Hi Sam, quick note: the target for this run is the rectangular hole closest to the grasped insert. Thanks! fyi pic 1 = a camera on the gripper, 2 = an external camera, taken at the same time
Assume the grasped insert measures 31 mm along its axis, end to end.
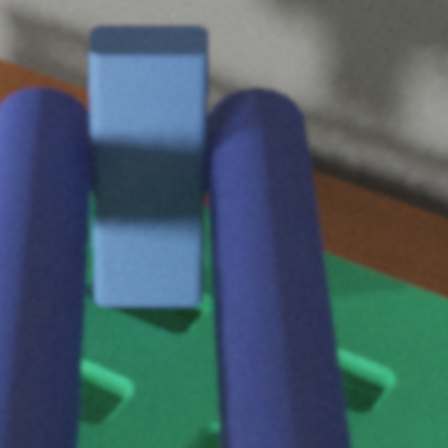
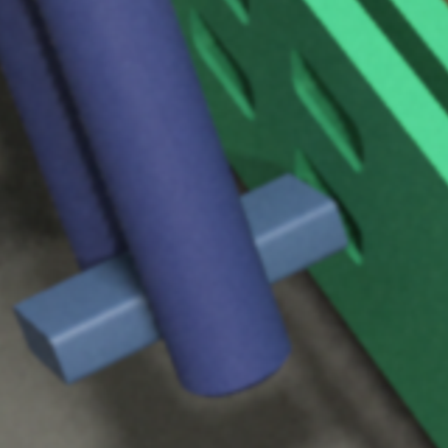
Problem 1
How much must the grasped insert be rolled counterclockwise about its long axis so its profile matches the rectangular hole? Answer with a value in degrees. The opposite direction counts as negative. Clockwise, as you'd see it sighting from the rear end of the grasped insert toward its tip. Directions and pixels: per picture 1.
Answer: -32.5
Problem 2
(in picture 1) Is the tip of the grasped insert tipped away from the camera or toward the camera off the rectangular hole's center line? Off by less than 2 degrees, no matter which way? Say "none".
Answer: none
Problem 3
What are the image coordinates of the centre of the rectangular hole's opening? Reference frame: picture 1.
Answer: (148, 297)
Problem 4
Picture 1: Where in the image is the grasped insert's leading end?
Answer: (149, 288)
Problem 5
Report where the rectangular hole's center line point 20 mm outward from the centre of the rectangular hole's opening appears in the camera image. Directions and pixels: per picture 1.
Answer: (148, 143)
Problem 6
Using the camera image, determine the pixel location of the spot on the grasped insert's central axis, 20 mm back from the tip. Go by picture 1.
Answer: (149, 133)
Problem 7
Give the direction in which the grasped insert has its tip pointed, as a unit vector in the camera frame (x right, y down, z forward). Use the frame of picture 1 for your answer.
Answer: [0.00, 0.83, 0.55]
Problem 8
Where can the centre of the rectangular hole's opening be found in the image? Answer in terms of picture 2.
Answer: (328, 205)
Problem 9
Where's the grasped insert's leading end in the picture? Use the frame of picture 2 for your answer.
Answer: (317, 210)
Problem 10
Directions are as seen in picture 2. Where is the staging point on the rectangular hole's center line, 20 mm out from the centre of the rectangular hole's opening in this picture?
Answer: (151, 292)
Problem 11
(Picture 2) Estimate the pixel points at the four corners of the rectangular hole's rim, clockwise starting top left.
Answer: (297, 146), (359, 229), (359, 264), (299, 182)
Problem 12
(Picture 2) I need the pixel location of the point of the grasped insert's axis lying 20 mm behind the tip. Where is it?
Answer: (139, 297)
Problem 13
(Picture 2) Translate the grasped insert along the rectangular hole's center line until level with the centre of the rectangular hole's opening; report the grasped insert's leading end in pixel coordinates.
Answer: (328, 204)
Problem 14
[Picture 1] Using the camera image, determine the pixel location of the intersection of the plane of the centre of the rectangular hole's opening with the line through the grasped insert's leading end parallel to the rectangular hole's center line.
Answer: (149, 297)
